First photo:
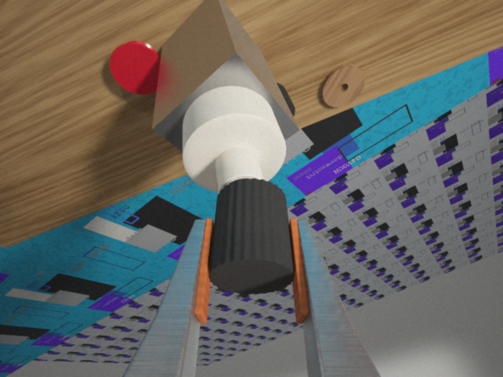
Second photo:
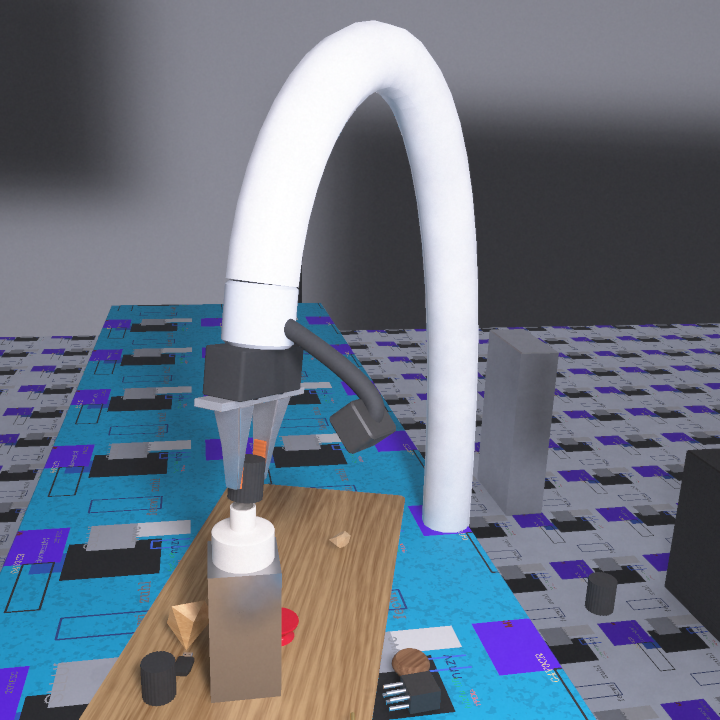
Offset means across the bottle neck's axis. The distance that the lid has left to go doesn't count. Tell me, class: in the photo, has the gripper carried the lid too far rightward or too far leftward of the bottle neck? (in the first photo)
It has carried it too far rightward.
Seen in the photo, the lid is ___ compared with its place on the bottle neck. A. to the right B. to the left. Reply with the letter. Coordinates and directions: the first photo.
A
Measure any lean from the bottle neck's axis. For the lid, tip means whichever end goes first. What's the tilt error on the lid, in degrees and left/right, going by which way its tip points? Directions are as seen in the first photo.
10° right
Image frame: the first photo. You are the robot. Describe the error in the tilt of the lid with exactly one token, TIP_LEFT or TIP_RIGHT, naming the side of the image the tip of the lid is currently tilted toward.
TIP_RIGHT
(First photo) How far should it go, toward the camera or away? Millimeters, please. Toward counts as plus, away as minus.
-3.3 mm
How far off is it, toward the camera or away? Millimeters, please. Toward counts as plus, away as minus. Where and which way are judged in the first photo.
+3.3 mm
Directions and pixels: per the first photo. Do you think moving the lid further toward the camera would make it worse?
Yes
